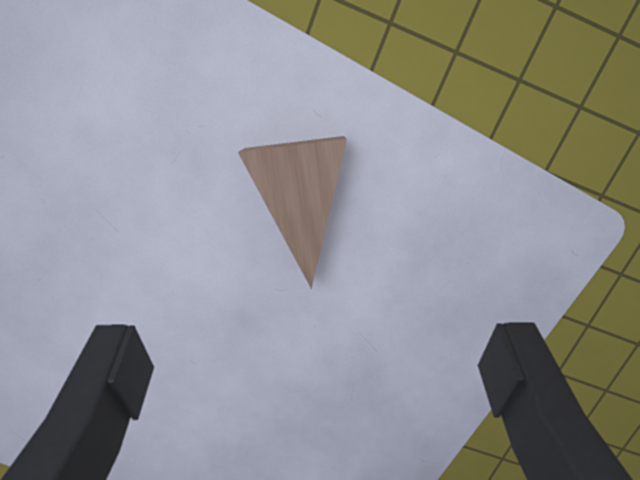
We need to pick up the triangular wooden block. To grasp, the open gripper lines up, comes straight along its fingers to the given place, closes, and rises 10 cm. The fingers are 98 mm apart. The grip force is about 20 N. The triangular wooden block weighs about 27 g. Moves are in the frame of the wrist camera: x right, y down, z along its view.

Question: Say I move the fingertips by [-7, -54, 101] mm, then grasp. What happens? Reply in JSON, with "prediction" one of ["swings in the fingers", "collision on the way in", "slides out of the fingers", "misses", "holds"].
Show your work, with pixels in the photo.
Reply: Open fingertips: [211, 194] and [398, 194]
Their height above the table: 13 mm
Way in: clear.
The fingers overlap it by 15 mm from their tips.
Width at the pads: 40 mm
Once gripped, the pads press on it about 20° from head-on.
Weight: about 27 g
Center of mass: [299, 192]
The pads can hold that.
Answer: {"prediction": "holds"}

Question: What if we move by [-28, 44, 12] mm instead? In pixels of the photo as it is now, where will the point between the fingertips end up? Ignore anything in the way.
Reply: [227, 474]

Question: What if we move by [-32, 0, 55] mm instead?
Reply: [240, 313]

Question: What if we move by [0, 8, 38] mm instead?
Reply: [317, 343]
